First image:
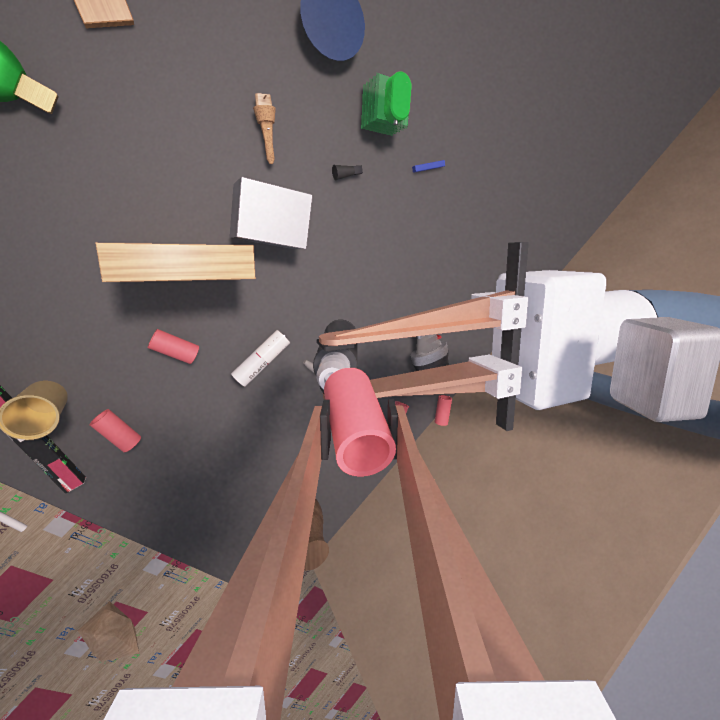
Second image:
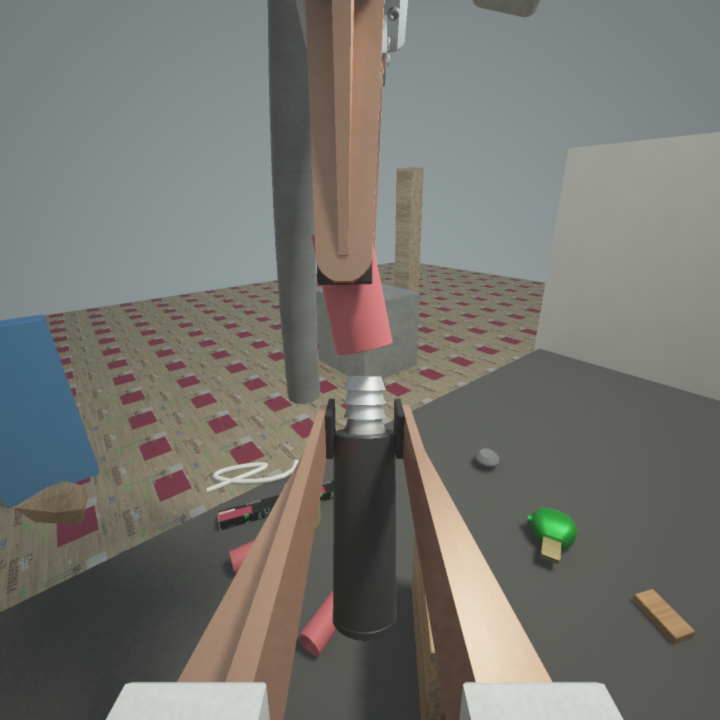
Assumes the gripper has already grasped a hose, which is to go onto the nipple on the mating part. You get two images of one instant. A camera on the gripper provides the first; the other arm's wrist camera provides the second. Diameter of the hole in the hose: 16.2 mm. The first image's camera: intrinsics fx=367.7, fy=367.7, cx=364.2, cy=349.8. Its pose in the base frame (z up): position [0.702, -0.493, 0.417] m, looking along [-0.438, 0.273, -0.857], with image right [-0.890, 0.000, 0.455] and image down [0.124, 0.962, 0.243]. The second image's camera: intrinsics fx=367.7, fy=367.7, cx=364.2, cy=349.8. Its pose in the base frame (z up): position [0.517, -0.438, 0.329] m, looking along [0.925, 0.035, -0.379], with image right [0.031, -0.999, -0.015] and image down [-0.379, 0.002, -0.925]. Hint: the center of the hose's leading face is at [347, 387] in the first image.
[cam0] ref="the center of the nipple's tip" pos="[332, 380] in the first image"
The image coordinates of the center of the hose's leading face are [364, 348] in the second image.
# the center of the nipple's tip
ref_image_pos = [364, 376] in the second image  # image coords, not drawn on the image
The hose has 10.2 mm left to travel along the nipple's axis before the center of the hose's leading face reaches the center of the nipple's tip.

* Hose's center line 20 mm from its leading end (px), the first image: [355, 415]
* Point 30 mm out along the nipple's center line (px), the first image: [327, 407]
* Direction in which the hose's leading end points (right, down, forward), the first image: [-0.20, -0.45, 0.87]
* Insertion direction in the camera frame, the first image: [-0.02, -0.27, 0.96]
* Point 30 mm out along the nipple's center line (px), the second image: [364, 298]
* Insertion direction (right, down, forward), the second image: [0.00, 1.00, -0.07]
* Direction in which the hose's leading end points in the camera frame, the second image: [0.20, 0.97, 0.11]
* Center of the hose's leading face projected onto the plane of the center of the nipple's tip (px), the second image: [364, 376]
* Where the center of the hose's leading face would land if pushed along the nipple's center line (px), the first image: [347, 379]
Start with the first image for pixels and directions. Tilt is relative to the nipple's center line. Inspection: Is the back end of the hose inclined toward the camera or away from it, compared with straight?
The back end is inclined 10° away from the camera.
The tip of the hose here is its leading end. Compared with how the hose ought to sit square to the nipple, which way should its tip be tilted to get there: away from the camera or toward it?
Away from the camera
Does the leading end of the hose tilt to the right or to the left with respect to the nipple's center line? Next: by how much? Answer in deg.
12 degrees left
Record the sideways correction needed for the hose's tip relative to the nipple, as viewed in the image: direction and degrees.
Right, 12°
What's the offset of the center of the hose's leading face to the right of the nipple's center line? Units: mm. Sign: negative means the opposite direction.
+7.1
